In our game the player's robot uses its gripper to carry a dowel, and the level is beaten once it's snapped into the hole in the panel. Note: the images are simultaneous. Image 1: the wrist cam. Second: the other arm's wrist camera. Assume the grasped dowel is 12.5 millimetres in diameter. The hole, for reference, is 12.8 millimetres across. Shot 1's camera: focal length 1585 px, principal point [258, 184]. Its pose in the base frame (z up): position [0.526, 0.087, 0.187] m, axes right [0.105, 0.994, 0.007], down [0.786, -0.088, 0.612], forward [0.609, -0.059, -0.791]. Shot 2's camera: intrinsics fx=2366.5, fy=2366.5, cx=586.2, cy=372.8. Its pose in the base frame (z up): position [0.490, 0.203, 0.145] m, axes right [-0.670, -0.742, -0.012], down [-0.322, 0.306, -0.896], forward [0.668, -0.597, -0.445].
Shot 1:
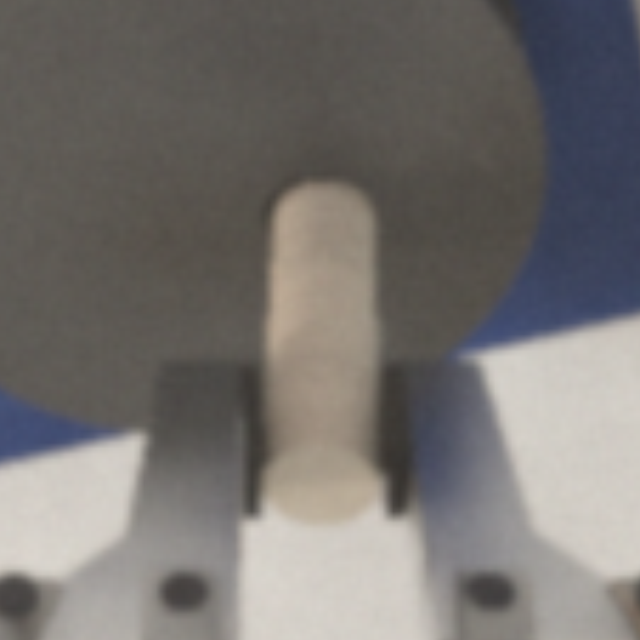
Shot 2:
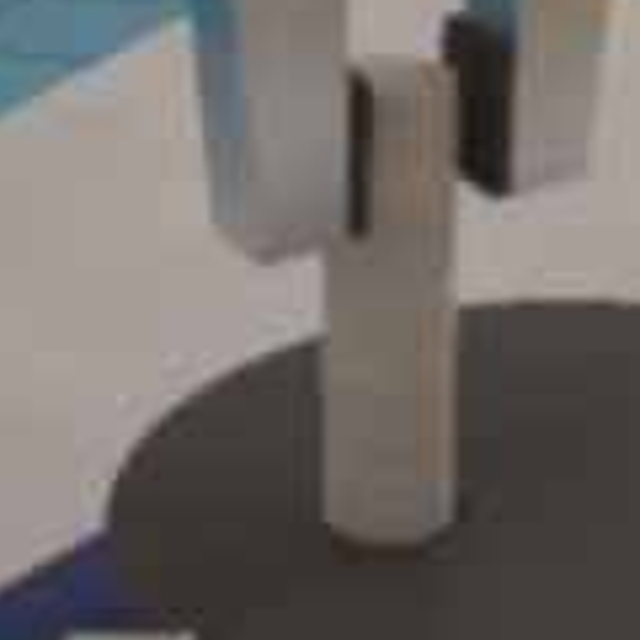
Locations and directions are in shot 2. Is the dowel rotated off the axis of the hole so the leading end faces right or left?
left
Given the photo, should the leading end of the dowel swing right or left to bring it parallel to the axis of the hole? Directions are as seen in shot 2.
right
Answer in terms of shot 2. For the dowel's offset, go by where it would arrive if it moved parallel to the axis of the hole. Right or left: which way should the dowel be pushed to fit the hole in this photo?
It should be pushed to the right.
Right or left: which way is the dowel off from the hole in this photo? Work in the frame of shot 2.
It's off to the left.
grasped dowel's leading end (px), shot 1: [324, 220]
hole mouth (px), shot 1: [313, 217]
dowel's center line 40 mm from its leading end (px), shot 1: [320, 455]
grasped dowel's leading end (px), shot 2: [390, 511]
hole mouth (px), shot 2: [402, 511]
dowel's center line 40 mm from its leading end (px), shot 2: [387, 123]
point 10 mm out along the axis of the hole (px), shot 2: [398, 421]
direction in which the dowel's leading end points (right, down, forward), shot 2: [-0.03, 0.91, 0.42]
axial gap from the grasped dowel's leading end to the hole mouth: 0.5 mm
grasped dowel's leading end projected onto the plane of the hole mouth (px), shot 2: [390, 515]
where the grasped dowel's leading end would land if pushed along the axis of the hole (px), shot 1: [324, 218]
